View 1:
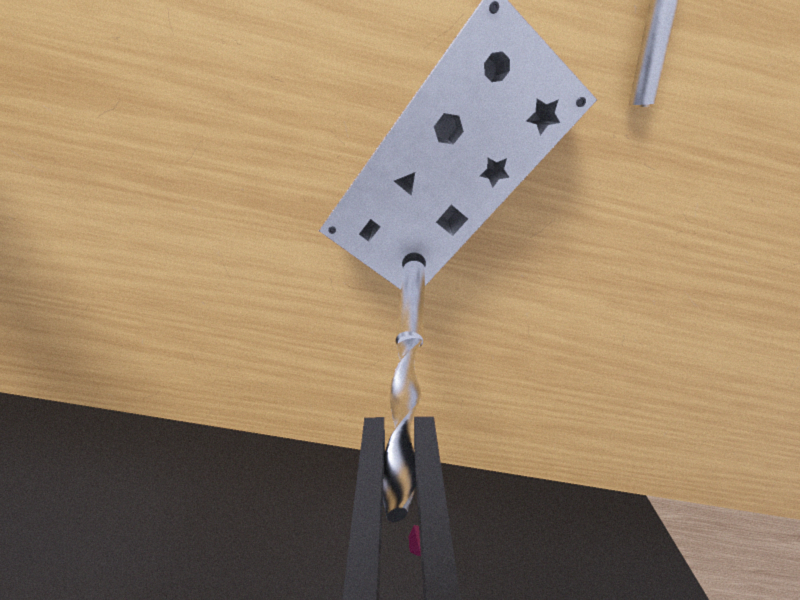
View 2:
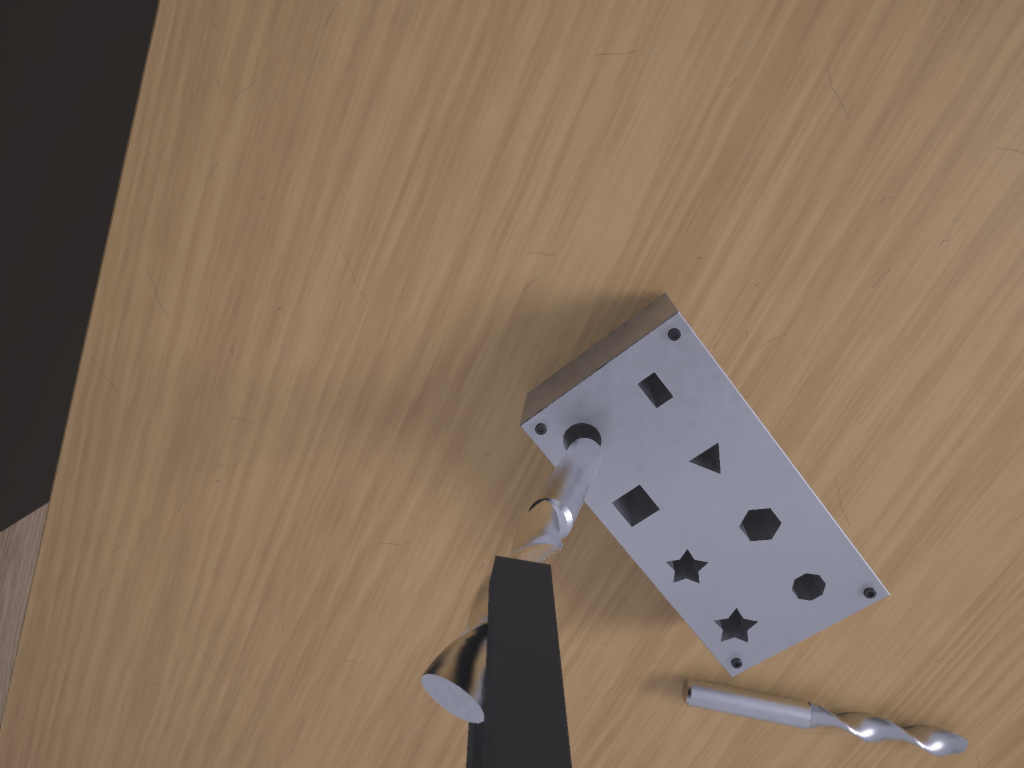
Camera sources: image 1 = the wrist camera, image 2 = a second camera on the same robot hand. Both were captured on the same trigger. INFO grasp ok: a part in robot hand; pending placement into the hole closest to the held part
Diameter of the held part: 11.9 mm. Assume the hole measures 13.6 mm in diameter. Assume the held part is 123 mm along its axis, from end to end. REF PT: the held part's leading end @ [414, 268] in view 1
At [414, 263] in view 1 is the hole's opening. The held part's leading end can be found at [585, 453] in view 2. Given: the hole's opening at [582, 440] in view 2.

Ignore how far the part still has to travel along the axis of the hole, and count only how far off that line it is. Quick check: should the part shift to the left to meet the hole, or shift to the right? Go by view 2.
It should shift to the left.

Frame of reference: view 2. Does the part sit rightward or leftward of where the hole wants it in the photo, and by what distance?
Rightward, 1.2 mm

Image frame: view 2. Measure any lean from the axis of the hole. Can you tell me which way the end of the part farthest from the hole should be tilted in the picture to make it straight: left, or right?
Right

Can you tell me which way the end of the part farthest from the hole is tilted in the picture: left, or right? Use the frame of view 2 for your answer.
Left

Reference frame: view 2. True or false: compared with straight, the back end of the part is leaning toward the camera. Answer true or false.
true
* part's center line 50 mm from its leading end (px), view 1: [409, 334]
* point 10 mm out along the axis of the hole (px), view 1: [414, 270]
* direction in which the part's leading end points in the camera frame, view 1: [0.07, -0.64, 0.77]
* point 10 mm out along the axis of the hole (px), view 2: [582, 452]
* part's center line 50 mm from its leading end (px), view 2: [553, 513]
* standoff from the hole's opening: 10.1 mm
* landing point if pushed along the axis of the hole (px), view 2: [585, 441]
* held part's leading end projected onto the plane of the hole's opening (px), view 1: [414, 261]
